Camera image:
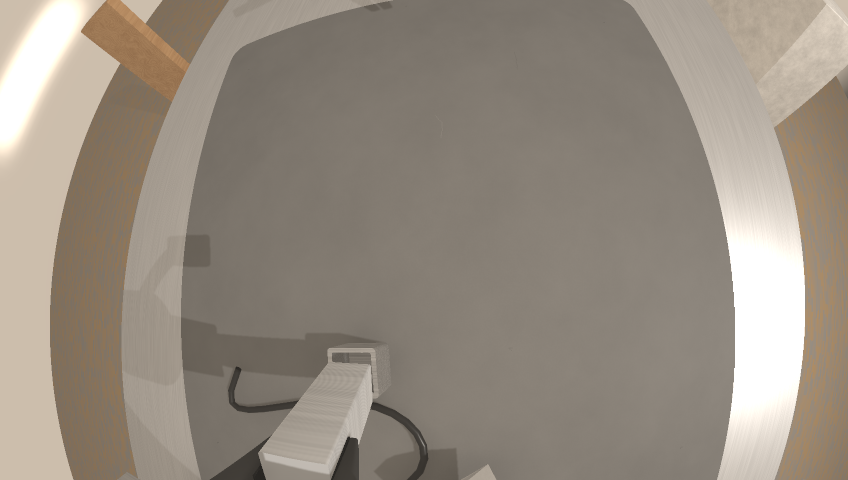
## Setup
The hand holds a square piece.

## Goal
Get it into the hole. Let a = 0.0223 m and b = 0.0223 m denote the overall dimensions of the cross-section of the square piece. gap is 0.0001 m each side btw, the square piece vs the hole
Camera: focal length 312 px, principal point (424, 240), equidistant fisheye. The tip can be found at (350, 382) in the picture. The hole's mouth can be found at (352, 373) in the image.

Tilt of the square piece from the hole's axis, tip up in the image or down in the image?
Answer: up
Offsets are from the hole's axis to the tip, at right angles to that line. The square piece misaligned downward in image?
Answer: Yes
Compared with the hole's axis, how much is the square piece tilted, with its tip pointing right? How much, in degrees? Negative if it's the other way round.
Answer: -8.7
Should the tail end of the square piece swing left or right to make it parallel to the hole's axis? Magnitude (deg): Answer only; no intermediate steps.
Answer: 8.7 degrees left
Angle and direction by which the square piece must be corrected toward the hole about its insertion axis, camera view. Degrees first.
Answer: 5.0° counterclockwise
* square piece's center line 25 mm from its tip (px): (338, 406)
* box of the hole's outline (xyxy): [331, 352, 374, 393]
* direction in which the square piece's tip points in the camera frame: [0.00, 0.00, 1.00]
